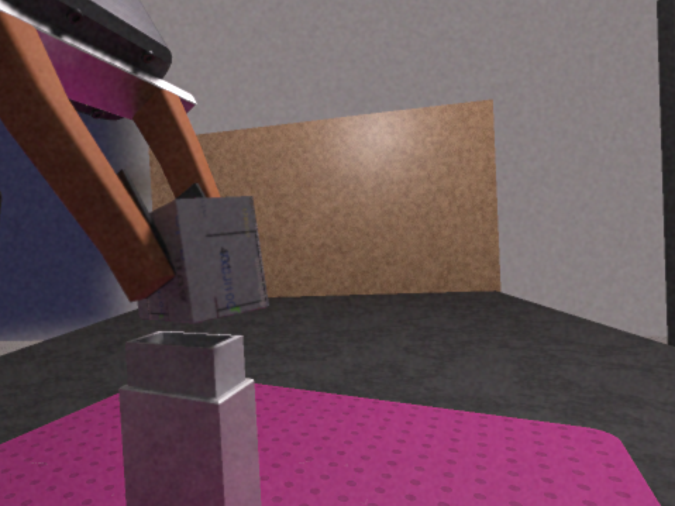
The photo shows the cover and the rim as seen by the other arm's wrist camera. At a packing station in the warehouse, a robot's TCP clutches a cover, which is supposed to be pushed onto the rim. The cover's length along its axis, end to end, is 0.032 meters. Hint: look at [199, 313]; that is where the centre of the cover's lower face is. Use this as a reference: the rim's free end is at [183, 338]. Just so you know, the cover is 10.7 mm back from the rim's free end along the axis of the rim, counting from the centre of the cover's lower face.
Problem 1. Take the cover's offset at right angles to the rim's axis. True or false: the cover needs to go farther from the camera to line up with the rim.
True

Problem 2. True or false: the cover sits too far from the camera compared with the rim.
False

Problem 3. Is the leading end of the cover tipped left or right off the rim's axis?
right

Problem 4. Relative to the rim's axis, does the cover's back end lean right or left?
left

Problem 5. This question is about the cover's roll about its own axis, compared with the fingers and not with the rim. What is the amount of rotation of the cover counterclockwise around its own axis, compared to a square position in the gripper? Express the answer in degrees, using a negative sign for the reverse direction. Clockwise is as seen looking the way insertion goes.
-29

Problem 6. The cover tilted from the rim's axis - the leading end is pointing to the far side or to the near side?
near side

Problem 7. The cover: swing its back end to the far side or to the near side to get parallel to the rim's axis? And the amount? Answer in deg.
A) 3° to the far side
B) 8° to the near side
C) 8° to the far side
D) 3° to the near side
D

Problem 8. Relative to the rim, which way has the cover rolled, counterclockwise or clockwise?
clockwise

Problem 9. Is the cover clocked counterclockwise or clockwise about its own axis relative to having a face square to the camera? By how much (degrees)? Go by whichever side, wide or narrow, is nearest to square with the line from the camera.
counterclockwise, 26°
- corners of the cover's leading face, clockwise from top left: [139, 318], [202, 306], [269, 306], [193, 323]
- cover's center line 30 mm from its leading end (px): [185, 218]
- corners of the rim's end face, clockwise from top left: [125, 341], [160, 330], [242, 335], [213, 348]
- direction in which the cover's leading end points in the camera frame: [0.15, 0.99, -0.02]
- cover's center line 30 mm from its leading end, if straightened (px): [193, 217]
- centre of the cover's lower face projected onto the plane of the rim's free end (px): [201, 347]
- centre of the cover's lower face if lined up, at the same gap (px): [181, 308]
